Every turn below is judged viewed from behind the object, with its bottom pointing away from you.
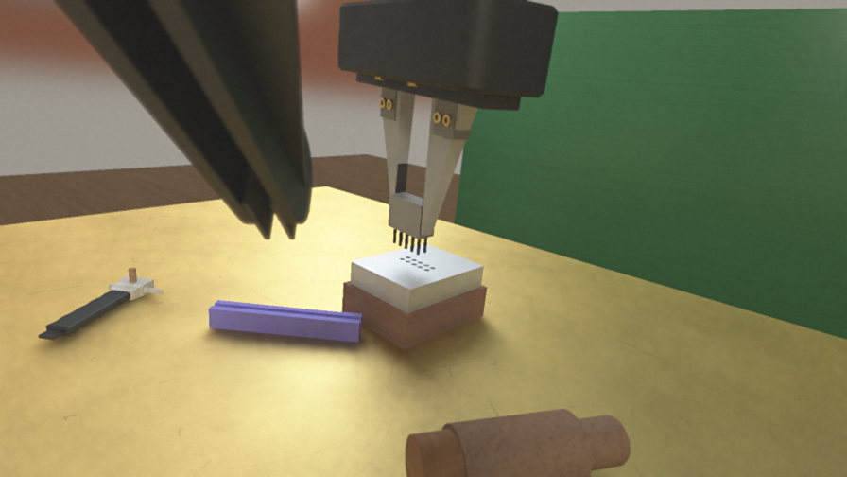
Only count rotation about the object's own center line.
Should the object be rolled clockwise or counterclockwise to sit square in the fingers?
Clockwise
